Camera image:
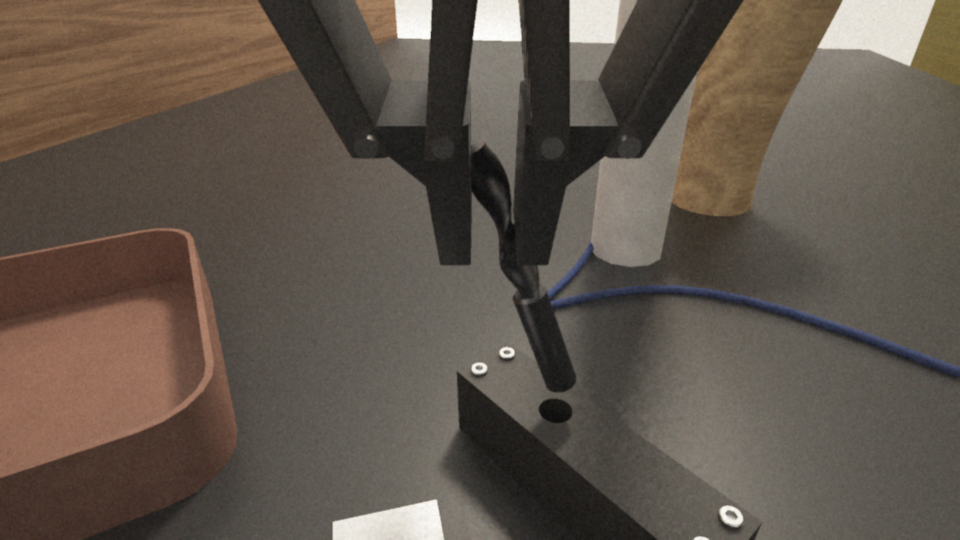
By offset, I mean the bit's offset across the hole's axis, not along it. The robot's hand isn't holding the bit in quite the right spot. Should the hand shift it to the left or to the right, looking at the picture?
It should shift it to the left.
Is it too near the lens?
No
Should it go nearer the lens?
Yes
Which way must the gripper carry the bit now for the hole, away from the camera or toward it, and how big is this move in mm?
Toward the camera, 0.8 mm.
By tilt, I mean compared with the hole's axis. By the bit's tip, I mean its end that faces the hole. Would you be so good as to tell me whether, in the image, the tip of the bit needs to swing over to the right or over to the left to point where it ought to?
It needs to swing 19° over to the left.
